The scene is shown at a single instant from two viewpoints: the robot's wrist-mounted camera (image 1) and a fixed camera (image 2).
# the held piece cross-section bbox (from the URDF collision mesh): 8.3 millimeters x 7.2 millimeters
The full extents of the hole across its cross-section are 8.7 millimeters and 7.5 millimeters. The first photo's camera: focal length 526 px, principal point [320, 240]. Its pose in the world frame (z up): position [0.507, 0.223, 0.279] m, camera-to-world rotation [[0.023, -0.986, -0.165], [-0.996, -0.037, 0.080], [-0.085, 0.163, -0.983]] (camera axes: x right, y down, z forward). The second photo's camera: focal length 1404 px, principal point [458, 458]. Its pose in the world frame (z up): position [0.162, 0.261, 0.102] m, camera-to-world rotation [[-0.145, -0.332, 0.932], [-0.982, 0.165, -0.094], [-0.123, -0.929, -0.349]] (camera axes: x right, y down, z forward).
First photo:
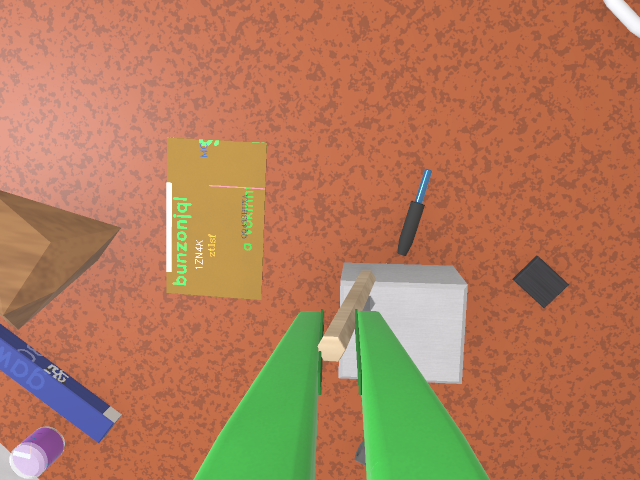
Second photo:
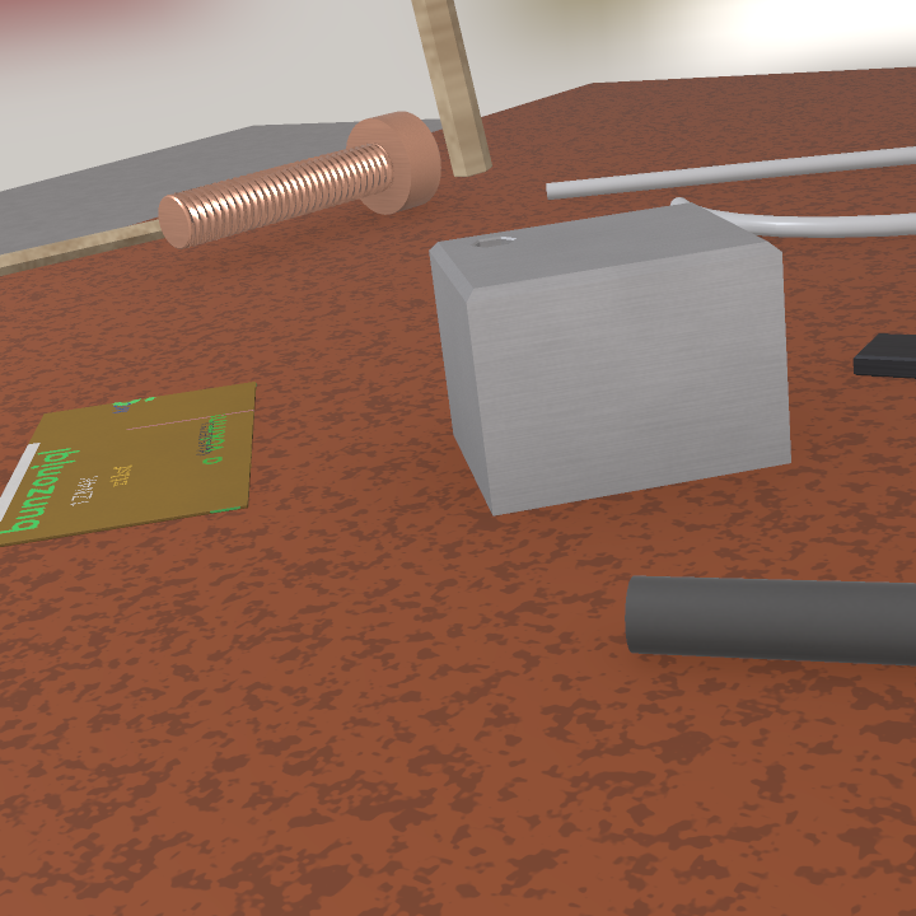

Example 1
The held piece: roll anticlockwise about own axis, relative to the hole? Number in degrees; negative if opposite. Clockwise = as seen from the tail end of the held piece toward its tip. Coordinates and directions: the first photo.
2
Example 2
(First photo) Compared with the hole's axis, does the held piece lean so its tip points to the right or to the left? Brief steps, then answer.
Tip at [366, 278]
50 mm back along its center line: [349, 311]
If it were straight, that would be at [366, 312]
The difference has a component of 17.2 px to the left
At about 2.92 px/mm, that's 17.2 / 2.92 = 5.9 mm
Its tail end leans asin(5.9 / 50) = 7° that way, so its tip points to the right
Answer: right
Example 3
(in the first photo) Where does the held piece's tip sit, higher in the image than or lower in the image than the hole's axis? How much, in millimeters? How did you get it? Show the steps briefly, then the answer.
Tip at [366, 278], hole at [365, 303]
Gap along the axis ≈ 12.0 mm
Pushed straight in, it lands at [366, 272]
Its miss has a component of 31.5 px toward the top of the picture
Scale that way ≈ 2.11 px/mm
Offset = 31.5 / 2.11 = 14.9 mm
Answer: 14.9 mm higher
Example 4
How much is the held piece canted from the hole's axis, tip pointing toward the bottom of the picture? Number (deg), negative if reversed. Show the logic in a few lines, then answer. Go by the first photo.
Tip at [366, 278]
50 mm back along its center line: [349, 311]
If it were straight, that would be at [366, 312]
The difference has a component of 0.2 px toward the top of the picture
At about 2.81 px/mm, that's 0.2 / 2.81 = 0.1 mm
Its tail end leans asin(0.1 / 50) = 0° that way
Answer: 0
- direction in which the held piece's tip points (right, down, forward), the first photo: [0.20, -0.16, 0.97]
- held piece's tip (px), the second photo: [473, 172]
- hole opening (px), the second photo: [493, 241]
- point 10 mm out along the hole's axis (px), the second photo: [487, 192]
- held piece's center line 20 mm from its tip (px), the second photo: [450, 76]
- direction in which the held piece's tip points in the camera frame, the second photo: [0.24, 0.90, 0.36]
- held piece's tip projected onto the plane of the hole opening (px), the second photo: [480, 228]
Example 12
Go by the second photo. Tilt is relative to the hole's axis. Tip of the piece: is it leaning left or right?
Right.
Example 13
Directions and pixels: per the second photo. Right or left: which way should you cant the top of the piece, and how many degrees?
Right, 7 degrees
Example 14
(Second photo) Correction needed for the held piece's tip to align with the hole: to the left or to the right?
right
